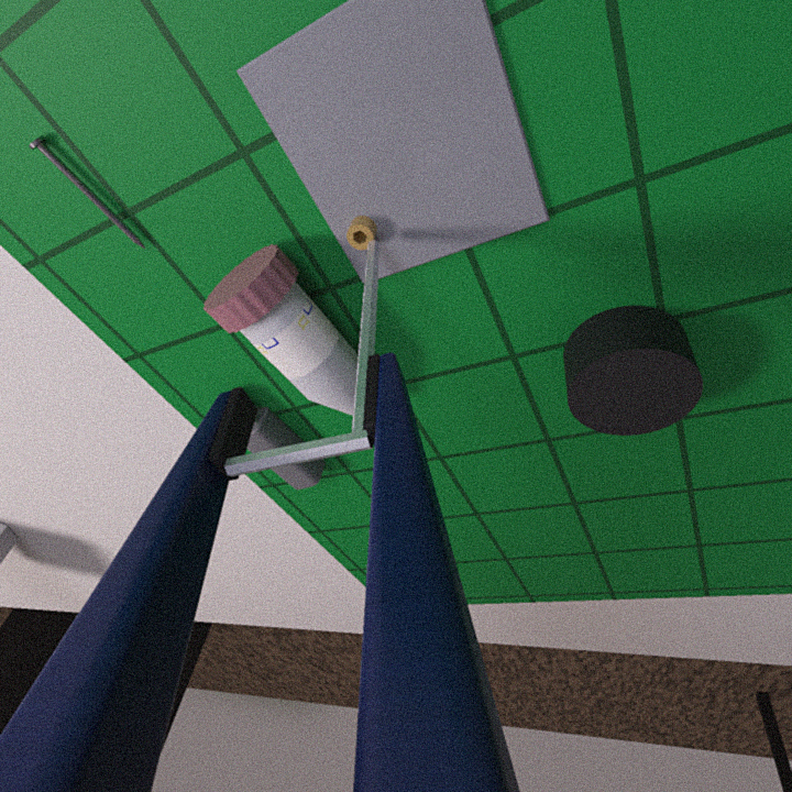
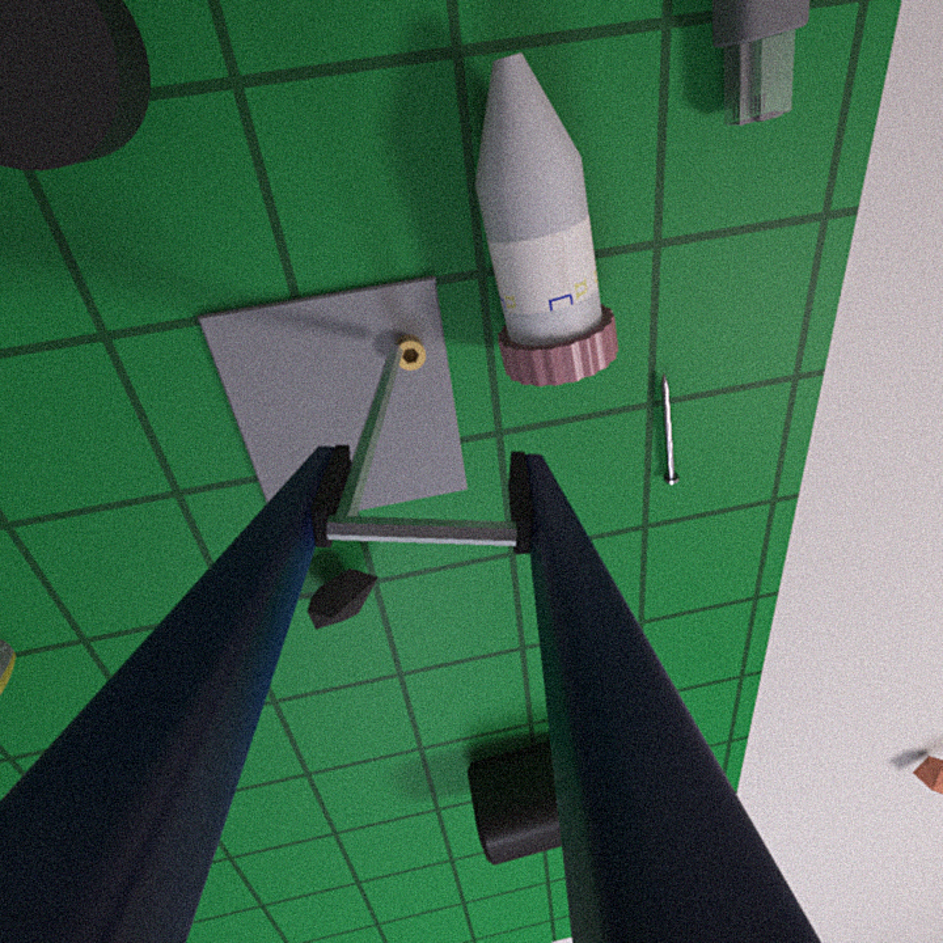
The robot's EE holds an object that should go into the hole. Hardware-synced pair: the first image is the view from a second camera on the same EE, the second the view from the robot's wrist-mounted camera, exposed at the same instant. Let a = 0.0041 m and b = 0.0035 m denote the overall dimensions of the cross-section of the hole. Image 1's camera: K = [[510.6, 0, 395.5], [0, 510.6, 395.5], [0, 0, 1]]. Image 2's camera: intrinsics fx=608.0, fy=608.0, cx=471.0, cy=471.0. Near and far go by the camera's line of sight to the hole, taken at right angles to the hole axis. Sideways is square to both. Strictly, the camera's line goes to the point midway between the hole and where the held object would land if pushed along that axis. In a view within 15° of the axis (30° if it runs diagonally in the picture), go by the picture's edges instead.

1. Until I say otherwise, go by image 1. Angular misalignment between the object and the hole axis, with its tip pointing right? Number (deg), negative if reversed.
-7

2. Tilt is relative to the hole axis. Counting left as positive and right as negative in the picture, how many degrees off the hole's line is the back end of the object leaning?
-7°

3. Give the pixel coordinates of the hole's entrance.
[360, 237]

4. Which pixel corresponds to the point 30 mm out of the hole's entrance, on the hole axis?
[333, 303]

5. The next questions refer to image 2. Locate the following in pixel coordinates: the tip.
[396, 350]

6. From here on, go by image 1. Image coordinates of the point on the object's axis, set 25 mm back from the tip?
[370, 295]

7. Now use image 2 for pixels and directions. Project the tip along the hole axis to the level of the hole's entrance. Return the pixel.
[395, 347]

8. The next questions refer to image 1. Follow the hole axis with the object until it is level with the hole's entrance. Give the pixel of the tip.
[374, 242]

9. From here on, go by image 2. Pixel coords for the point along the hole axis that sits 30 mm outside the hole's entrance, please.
[422, 408]

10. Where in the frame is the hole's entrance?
[410, 356]

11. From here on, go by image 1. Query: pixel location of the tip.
[373, 245]

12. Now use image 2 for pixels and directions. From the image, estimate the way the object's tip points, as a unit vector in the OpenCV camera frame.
[0.00, -0.53, 0.85]

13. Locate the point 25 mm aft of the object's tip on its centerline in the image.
[382, 393]

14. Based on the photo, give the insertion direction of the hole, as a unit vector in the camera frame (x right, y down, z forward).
[-0.16, -0.52, 0.84]

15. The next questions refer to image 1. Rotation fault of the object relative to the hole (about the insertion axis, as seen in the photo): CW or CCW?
CW

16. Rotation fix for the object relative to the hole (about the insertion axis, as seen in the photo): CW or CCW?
CCW

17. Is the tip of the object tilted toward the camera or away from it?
away

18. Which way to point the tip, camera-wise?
Toward the camera.

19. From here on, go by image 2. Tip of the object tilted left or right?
Right

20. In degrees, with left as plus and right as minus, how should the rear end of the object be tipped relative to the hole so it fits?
-10°
